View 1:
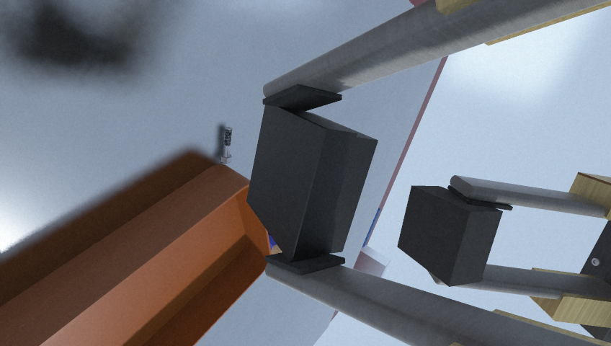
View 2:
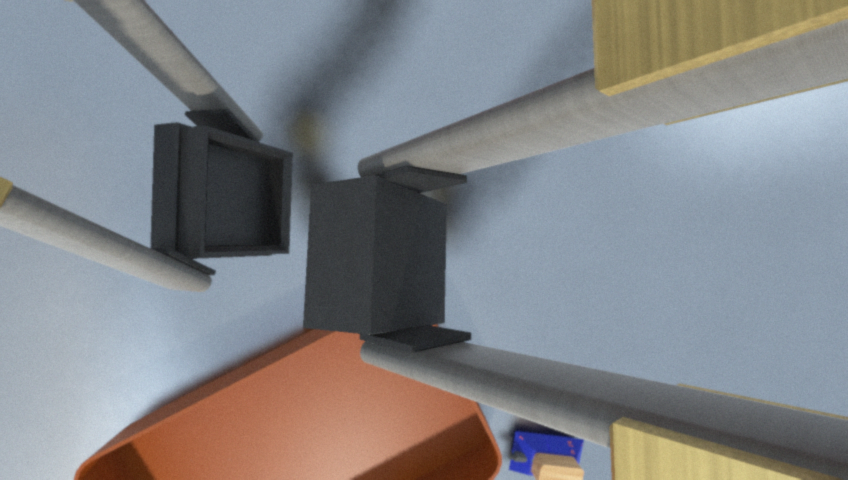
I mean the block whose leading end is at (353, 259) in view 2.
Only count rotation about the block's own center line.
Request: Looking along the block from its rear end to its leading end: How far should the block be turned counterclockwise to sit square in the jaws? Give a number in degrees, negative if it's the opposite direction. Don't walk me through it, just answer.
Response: 5
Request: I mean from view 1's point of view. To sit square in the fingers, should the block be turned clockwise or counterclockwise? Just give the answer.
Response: Clockwise
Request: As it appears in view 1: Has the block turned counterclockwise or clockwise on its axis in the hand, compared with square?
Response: Counterclockwise
